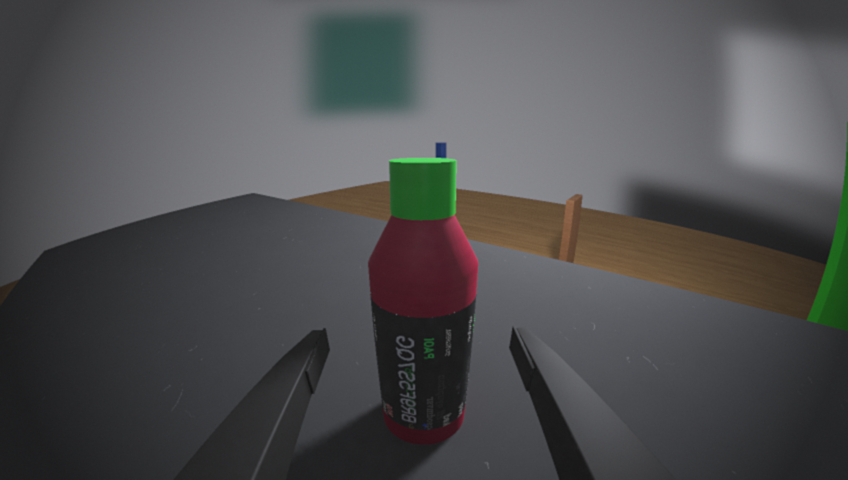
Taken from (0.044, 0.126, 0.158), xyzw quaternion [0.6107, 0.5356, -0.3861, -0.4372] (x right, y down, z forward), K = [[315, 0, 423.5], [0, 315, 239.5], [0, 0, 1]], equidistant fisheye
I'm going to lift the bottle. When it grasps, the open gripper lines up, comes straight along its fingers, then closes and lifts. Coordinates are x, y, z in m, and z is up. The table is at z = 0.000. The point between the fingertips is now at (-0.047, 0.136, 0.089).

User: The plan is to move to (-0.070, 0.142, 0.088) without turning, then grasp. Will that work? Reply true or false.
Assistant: false
